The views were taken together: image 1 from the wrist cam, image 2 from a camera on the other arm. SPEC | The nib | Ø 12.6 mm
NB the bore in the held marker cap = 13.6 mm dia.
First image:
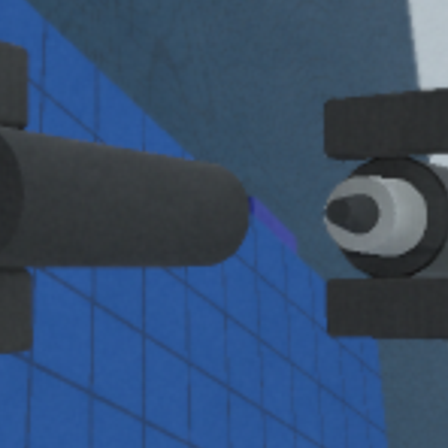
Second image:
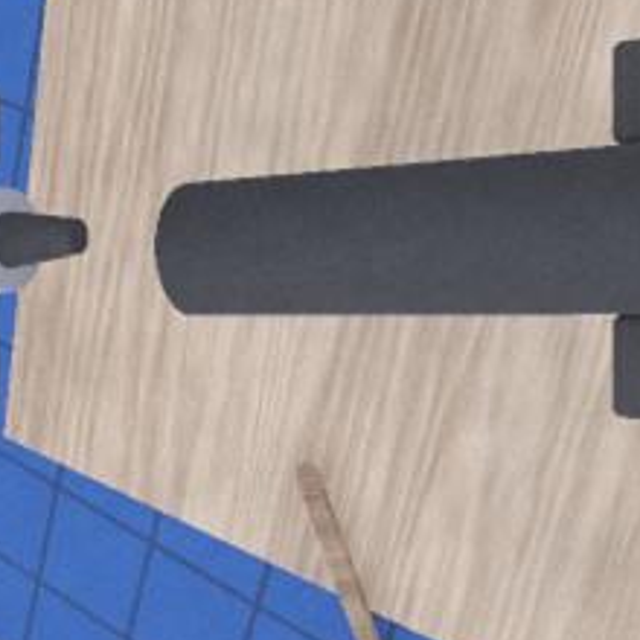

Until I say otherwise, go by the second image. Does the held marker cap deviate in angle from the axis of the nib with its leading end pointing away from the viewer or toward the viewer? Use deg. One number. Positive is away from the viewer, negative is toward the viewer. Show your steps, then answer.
If it were straight, the held marker cap would be seen about 60° from end-on
It's seen about 59° from end-on
Its back end leans 60 - 59 = 1° toward the viewer, so its leading end points away from the viewer
Final answer: 1

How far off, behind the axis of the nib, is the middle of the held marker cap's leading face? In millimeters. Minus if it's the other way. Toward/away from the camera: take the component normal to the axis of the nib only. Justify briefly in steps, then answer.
The second image: leading end at [189, 249], nib at [78, 236]
The first image: leading end at [203, 214], nib at [337, 211]
Let g be the gap along the axis, d the offset away from the second image's camera, and s the offset downward in the second image
s ≈ 2.1 mm
In the second image it looks 13.2 mm out along the axis: 0.81 g + 0.59 d - 0.01 s = 13.2
In the first image it looks 20.1 mm out along the axis: 0.36 g + 0.91 d + 0.21 s = 20.1
Solving: g = 0.8 mm, d = 21.3 mm
Final answer: 21.3

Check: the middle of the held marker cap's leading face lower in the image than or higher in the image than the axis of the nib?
lower

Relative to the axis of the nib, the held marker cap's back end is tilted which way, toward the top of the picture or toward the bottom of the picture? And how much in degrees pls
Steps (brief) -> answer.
Leading end at [189, 249]
30 mm back along its center line: [437, 238]
If it were straight, that would be at [438, 239]
The difference has a component of 0.7 px toward the top of the picture
At about 9.66 px/mm, that's 0.7 / 9.66 = 0.1 mm
Its back end leans asin(0.1 / 30) = 0° that way
Final answer: 0 degrees
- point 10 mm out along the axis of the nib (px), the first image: [311, 208]
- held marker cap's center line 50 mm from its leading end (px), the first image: [5, 198]
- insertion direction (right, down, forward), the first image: [0.48, -0.02, 0.88]
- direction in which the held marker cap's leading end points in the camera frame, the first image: [0.46, -0.02, 0.89]
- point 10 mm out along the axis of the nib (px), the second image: [160, 231]
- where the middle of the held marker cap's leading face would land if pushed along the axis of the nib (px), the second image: [185, 249]
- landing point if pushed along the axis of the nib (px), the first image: [205, 215]

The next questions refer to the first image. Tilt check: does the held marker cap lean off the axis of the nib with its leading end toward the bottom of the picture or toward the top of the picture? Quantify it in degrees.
0 degrees
